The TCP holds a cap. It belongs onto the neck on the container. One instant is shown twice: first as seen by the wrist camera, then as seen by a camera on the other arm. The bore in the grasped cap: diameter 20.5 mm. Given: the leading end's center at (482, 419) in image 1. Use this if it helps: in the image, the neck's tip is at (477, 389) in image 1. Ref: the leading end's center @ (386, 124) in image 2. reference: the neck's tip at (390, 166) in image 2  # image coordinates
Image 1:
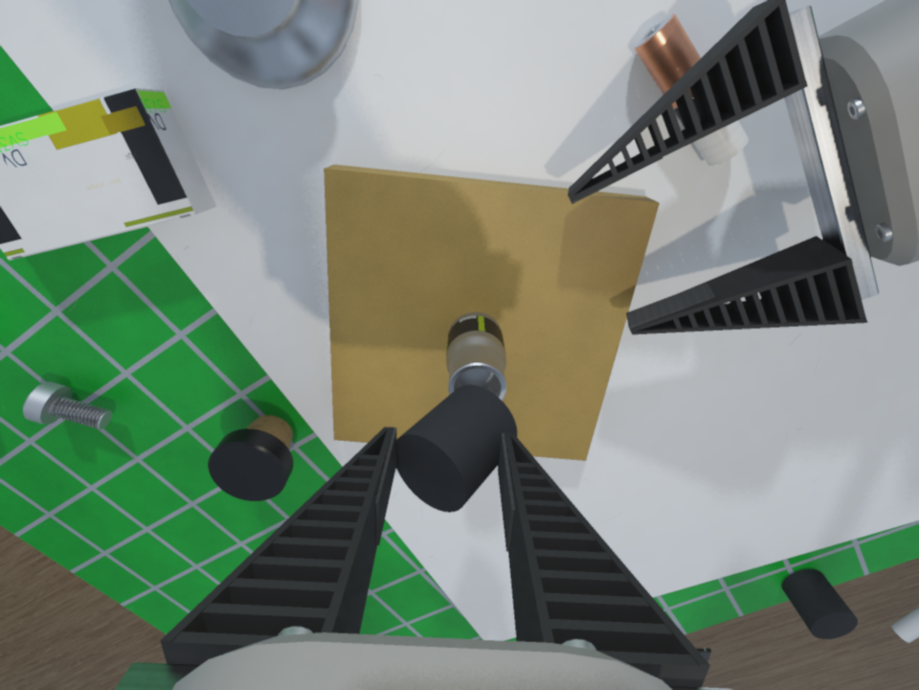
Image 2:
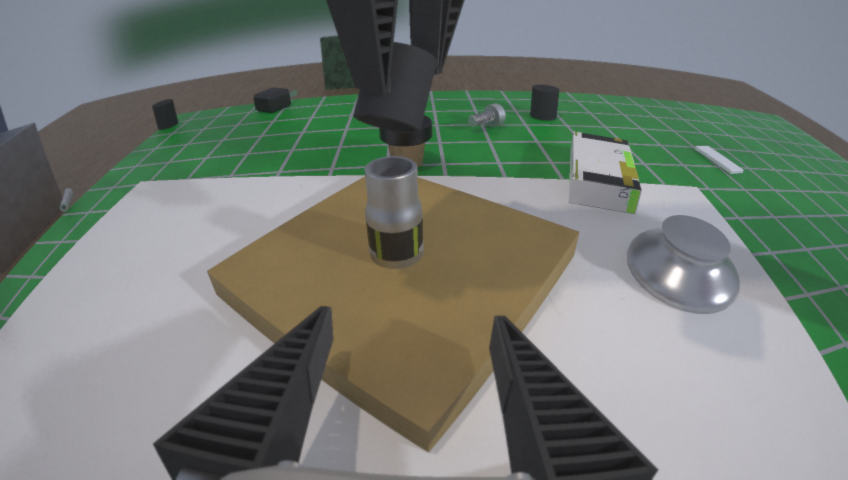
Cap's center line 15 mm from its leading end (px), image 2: (396, 85)
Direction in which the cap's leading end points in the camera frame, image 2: [-0.23, 0.97, 0.06]
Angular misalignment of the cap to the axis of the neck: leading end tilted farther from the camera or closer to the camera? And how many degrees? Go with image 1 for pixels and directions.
1° closer
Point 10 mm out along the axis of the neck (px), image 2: (389, 142)
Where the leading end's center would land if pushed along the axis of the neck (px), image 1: (480, 389)
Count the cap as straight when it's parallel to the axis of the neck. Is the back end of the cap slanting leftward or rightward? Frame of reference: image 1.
It slants leftward.
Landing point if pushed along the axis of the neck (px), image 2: (389, 167)
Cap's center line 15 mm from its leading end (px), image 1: (454, 447)
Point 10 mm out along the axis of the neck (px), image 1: (478, 405)
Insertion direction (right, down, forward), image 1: [0.01, -0.45, 0.89]
